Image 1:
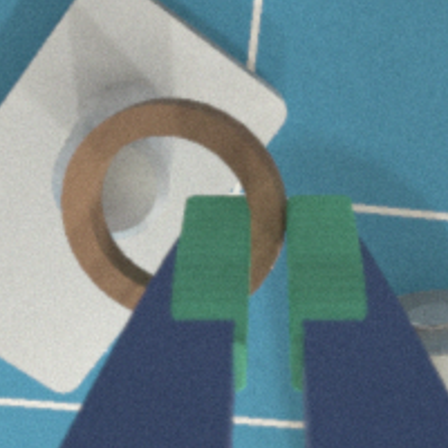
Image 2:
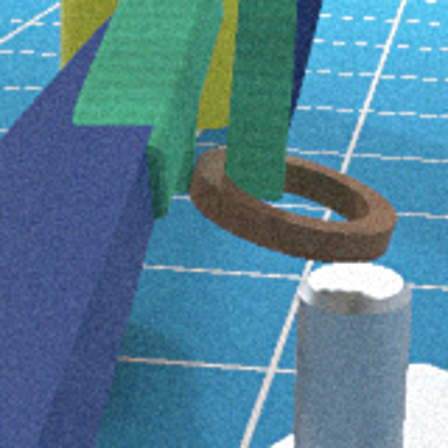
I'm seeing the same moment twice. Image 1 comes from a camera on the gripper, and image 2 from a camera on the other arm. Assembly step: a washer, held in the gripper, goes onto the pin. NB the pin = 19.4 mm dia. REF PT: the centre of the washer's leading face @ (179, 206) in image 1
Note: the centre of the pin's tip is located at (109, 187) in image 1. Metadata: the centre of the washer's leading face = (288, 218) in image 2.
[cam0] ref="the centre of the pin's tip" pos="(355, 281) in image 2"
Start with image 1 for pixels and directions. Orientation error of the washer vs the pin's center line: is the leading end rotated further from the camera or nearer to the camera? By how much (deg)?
nearer, 4.0°

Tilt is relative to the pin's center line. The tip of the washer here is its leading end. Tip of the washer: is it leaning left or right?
Right.

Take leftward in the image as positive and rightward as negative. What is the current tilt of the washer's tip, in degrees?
-14.3°
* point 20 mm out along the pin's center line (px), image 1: (97, 225)
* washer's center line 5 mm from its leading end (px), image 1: (169, 216)
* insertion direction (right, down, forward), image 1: [-0.05, -0.33, 0.94]
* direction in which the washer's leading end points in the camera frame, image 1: [0.20, -0.34, 0.92]
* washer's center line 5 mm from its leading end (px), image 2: (297, 190)
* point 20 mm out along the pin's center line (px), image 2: (361, 168)
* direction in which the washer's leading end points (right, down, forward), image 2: [-0.31, 0.94, 0.18]
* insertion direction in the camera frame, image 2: [-0.05, 0.97, 0.22]
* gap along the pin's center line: 11 mm
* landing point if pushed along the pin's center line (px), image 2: (286, 279)
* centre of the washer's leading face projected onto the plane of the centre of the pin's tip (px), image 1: (180, 187)
